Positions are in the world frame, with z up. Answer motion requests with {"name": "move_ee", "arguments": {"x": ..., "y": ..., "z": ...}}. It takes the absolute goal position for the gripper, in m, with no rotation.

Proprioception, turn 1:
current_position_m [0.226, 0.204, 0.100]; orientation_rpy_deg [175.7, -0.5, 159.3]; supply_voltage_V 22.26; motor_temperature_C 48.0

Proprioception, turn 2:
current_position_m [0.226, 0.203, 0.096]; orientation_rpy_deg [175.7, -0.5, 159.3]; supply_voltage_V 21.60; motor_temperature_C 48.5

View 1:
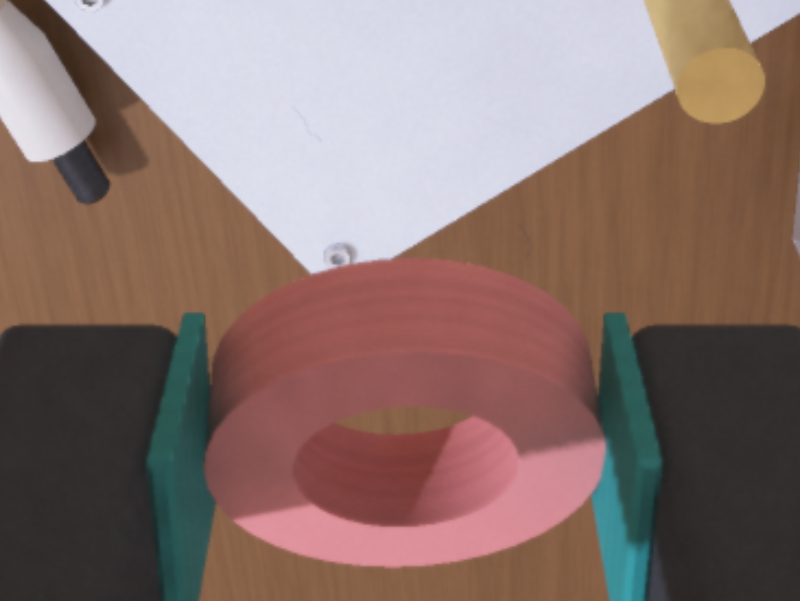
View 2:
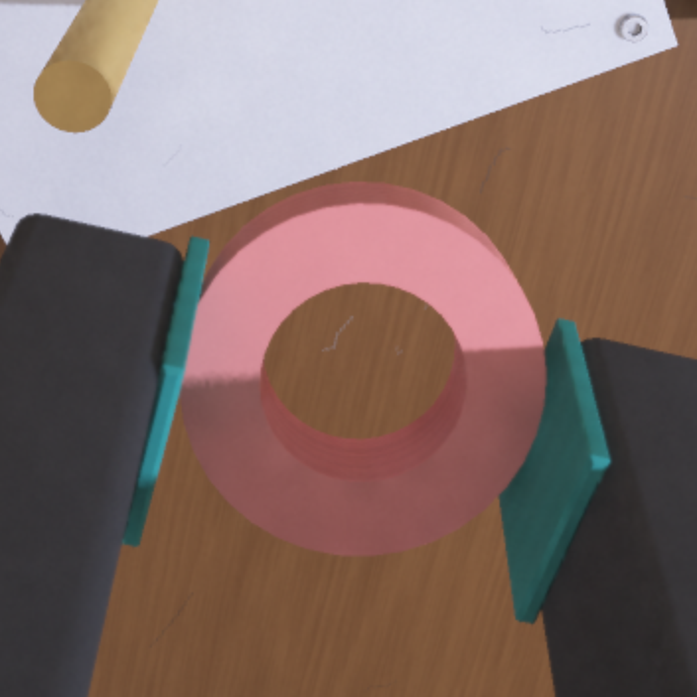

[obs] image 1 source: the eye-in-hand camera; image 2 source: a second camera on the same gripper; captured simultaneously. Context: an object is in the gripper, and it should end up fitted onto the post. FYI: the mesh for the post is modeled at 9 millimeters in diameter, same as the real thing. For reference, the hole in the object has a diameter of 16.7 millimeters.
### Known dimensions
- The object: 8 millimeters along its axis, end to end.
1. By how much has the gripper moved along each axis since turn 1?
[0.000, -0.001, -0.004]
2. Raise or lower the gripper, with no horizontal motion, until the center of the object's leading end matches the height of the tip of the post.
{"name": "move_ee", "arguments": {"x": 0.226, "y": 0.203, "z": 0.055}}
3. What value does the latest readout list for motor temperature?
48.5 C
